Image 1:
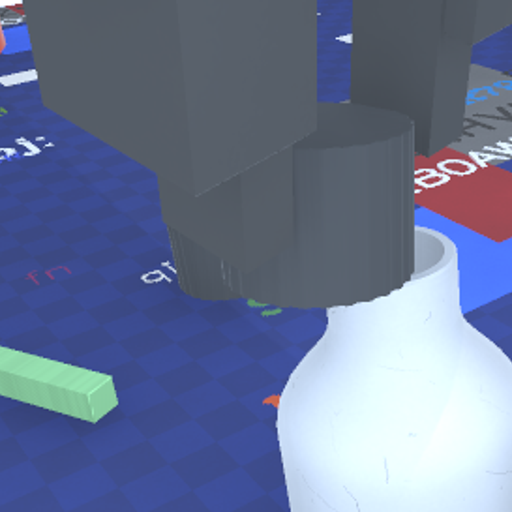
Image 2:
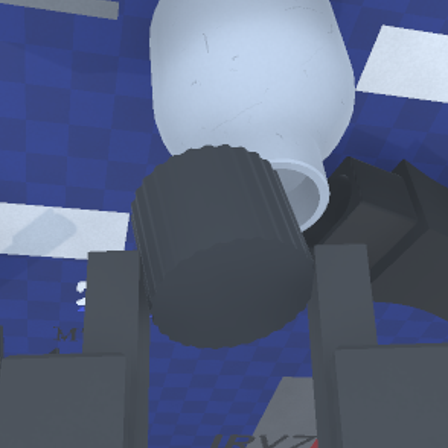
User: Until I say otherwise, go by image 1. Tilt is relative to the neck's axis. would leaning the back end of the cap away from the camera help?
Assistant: no

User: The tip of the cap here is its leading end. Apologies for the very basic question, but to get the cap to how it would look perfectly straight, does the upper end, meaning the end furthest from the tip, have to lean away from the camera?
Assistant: No

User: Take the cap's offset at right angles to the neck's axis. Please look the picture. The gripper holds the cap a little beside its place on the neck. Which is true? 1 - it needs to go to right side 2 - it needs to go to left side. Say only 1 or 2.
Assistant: 1

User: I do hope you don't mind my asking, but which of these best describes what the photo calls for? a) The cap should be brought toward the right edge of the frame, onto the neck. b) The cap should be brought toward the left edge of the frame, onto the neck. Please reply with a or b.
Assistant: a

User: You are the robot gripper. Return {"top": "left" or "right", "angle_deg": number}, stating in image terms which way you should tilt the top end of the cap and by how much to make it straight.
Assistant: {"top": "left", "angle_deg": 4}

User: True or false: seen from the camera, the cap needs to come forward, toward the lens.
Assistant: False
